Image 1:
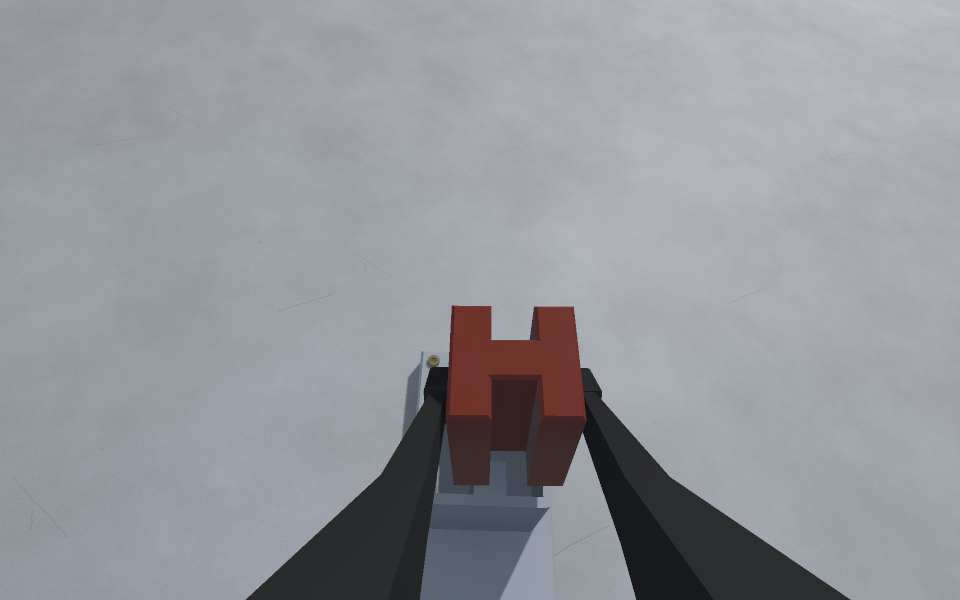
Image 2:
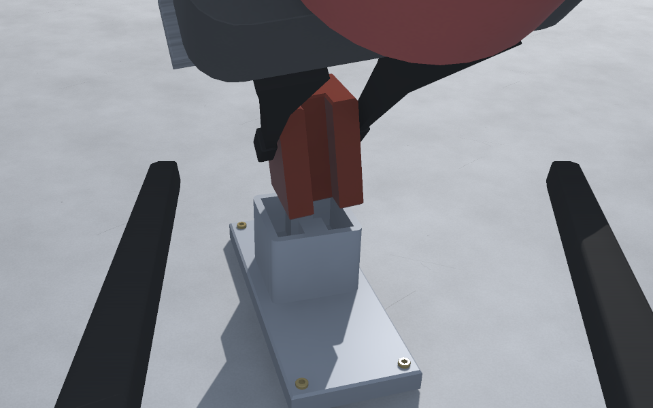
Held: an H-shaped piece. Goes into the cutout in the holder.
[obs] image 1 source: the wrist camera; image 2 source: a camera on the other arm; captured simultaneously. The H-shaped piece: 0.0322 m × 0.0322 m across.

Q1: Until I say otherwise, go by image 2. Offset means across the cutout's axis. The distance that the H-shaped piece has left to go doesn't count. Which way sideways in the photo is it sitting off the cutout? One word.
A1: right

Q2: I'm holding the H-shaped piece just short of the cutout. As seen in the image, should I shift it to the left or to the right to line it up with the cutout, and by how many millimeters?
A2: To the left, 4 mm

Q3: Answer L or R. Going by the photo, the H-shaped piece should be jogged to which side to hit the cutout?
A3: L

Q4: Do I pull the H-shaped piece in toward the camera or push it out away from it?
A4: Pull it in toward the camera, 1 mm.

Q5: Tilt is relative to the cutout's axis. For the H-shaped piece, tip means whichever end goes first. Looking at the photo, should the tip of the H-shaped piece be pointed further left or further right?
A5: It should be pointed further left.
